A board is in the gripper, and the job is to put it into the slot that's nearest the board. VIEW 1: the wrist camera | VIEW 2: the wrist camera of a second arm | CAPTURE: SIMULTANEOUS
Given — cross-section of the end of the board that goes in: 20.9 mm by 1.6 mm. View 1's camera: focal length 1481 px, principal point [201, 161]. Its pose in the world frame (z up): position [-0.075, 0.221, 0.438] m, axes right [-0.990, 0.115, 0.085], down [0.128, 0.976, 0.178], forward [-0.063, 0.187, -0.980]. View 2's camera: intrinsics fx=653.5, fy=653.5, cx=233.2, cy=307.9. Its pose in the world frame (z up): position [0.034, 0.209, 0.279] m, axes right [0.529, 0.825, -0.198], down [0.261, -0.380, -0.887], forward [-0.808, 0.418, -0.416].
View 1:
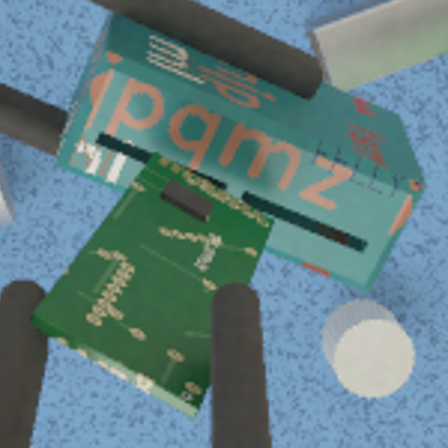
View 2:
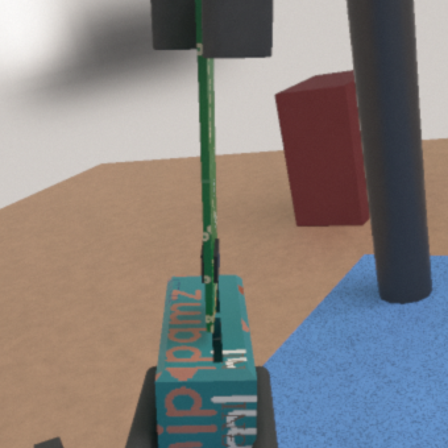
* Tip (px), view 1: [213, 189]
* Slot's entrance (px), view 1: [162, 163]
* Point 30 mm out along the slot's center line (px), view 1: [156, 243]
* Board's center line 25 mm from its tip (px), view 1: [183, 242]
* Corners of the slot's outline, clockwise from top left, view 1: [100, 131], [228, 184], [223, 196], [95, 143]
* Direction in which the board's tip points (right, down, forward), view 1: [0.17, -0.27, 0.95]
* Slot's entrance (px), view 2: [217, 338]
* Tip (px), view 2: [212, 304]
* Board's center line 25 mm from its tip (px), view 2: [209, 206]
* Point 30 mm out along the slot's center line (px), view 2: [216, 206]
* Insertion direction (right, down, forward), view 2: [0.00, 0.91, 0.42]
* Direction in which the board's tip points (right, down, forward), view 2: [0.00, 0.81, 0.59]
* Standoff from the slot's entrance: 0.0045 m
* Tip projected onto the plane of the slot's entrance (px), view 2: [212, 322]
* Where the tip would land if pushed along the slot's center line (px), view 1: [212, 179]
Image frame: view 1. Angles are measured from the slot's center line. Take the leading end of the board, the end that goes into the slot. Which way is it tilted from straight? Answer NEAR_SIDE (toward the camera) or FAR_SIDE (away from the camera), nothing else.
FAR_SIDE
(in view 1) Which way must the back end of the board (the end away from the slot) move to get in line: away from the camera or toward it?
Away from the camera
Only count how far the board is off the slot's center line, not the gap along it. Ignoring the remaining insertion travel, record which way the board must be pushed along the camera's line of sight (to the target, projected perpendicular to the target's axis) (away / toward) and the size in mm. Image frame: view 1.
Toward, 2.3 mm
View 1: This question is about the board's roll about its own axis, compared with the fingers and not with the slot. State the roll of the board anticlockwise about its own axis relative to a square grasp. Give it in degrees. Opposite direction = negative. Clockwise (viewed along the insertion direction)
-27
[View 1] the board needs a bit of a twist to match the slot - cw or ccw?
ccw
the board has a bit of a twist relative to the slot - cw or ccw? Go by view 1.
cw
